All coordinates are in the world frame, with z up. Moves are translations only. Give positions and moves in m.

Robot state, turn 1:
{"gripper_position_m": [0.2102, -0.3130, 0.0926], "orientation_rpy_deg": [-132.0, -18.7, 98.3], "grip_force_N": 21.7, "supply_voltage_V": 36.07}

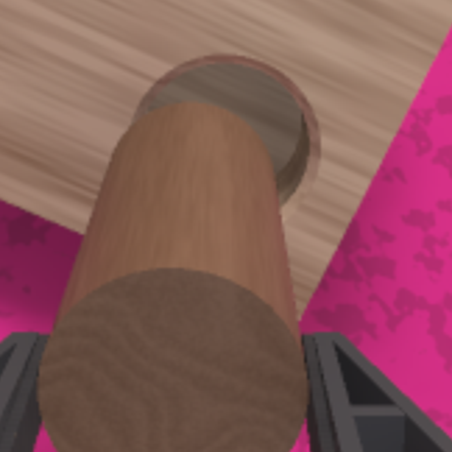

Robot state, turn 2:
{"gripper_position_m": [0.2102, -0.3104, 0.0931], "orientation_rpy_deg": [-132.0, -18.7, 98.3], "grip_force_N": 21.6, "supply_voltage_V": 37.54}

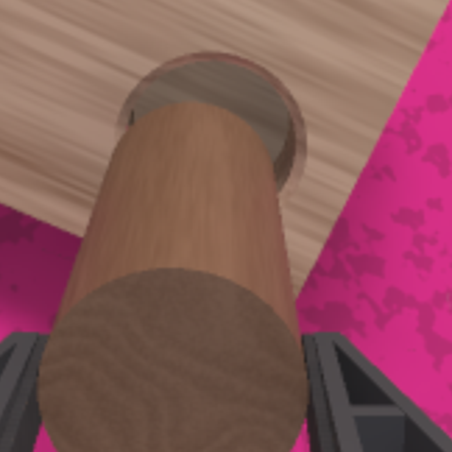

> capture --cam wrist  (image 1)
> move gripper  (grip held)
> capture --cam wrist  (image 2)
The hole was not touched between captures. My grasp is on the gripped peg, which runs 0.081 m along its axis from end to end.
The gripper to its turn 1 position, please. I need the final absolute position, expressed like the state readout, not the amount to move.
[0.2102, -0.3130, 0.0926]
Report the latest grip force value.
21.6 N
